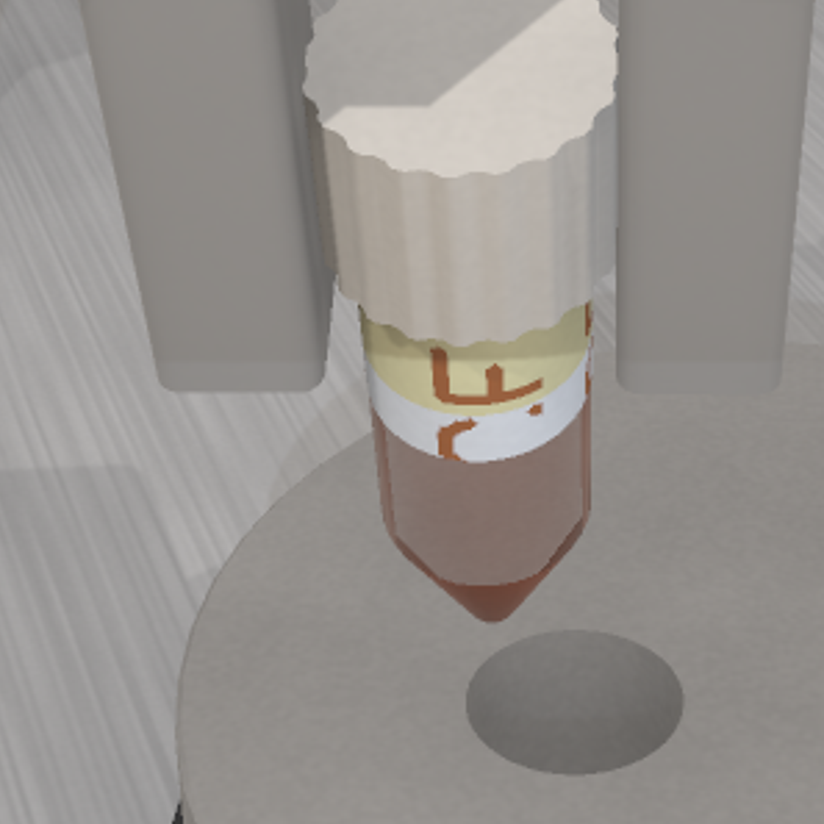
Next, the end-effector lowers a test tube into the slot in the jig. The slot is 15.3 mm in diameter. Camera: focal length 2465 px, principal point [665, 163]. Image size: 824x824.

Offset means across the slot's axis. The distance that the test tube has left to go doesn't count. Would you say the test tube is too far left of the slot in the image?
Yes
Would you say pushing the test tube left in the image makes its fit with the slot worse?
Yes
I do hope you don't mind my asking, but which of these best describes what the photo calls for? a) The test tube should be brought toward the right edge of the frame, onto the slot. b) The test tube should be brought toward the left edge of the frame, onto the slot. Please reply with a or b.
a
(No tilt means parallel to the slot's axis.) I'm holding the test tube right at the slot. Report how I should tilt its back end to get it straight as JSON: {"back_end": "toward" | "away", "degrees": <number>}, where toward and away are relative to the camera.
{"back_end": "away", "degrees": 19}
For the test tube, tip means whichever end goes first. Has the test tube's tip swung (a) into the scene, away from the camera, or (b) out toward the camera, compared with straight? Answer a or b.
a
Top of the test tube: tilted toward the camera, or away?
Toward
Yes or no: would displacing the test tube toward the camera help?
Yes
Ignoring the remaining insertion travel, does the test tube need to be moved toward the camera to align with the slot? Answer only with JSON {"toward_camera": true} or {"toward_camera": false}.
{"toward_camera": true}
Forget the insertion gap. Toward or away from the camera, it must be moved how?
Toward the camera
